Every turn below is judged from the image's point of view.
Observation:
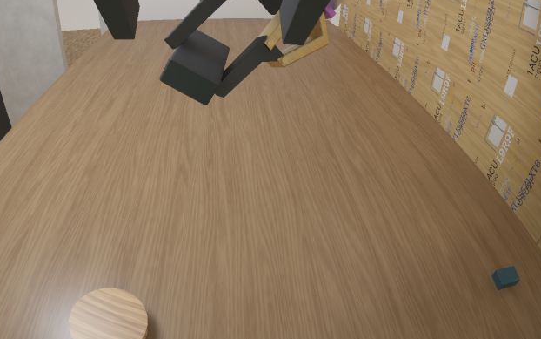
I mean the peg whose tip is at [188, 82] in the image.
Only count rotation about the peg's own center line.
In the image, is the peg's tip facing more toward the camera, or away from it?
toward
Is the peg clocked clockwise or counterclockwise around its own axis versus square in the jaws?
counterclockwise
